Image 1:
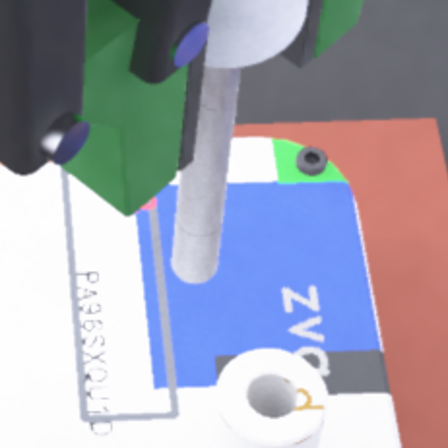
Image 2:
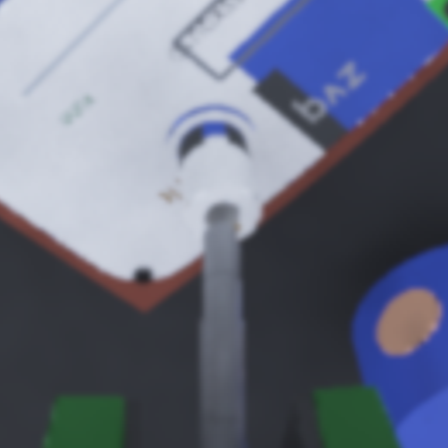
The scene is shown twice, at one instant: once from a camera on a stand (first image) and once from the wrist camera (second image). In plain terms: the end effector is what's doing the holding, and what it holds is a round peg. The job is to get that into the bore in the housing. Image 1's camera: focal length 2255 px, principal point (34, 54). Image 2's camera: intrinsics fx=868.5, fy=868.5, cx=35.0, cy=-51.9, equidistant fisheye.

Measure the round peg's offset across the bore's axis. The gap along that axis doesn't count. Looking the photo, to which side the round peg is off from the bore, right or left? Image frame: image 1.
Left

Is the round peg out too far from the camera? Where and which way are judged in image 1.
Yes

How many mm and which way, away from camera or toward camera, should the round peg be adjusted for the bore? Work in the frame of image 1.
4.0 mm toward the camera.

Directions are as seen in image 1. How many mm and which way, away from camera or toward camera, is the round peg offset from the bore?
4.0 mm away from the camera.

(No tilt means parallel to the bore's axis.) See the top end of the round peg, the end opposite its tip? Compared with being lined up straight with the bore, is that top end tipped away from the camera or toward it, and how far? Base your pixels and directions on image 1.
Toward the camera, 4 degrees.
